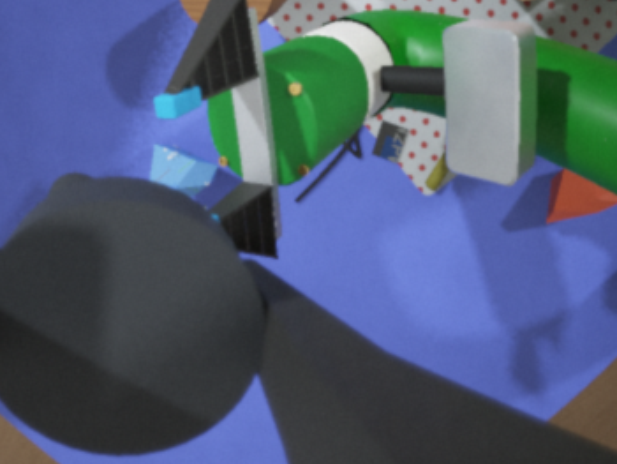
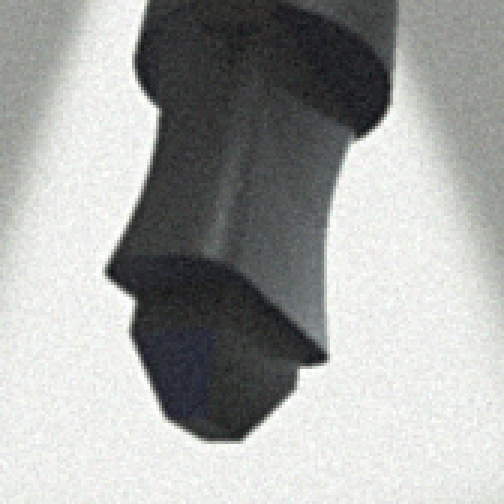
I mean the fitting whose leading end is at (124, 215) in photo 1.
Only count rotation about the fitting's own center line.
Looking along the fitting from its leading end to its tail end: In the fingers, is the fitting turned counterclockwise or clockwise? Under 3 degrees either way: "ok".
counterclockwise
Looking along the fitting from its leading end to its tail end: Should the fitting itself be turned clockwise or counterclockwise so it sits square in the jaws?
clockwise
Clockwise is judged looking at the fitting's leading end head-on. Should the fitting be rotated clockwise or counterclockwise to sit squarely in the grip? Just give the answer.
clockwise
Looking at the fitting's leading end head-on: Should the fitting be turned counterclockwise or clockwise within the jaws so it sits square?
clockwise
